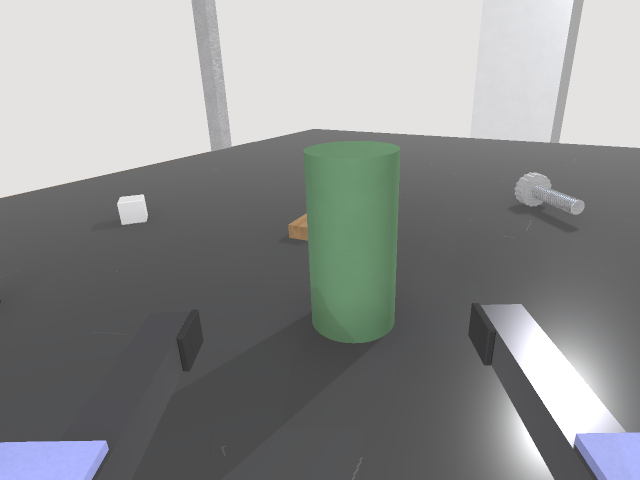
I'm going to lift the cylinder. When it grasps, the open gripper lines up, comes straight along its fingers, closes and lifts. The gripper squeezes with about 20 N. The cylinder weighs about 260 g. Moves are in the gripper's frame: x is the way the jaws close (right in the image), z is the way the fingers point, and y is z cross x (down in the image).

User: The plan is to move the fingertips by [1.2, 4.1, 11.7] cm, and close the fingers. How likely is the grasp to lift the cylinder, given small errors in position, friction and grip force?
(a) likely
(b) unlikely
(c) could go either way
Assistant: a

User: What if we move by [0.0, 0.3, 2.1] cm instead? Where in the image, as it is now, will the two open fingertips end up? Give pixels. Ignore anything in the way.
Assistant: [216, 302] and [452, 296]

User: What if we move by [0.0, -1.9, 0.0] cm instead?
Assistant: [193, 277] and [474, 270]

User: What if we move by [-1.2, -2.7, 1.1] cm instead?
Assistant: [166, 245] and [432, 238]

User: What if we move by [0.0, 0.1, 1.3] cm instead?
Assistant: [211, 307] and [458, 301]

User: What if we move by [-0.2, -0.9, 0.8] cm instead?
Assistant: [199, 291] and [460, 285]

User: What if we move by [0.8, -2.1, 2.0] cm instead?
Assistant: [228, 249] and [479, 242]

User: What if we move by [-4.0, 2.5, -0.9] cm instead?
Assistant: [93, 399] and [356, 394]
